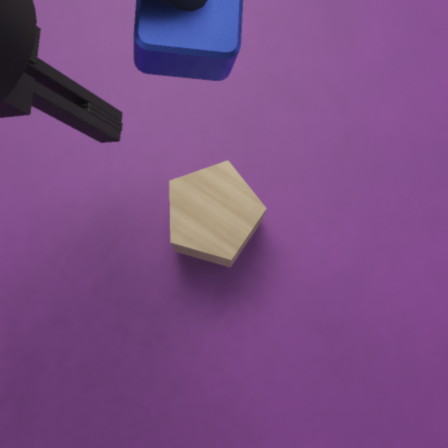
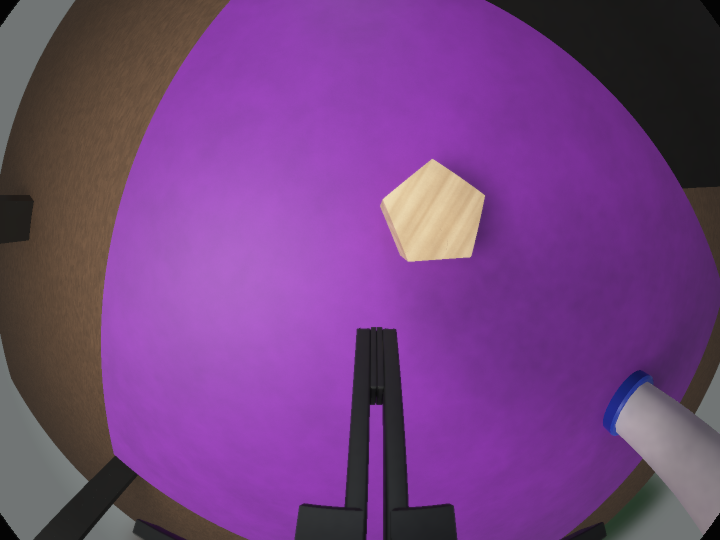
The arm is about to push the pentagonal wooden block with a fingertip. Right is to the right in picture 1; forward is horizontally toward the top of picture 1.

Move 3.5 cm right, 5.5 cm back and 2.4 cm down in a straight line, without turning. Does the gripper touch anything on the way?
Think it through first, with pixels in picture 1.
Path of the gripper's tip: [112, 128] to [180, 238]
Height above the table: 7.6 cm to 5.2 cm
Nothing is in the way.
Answer: No.
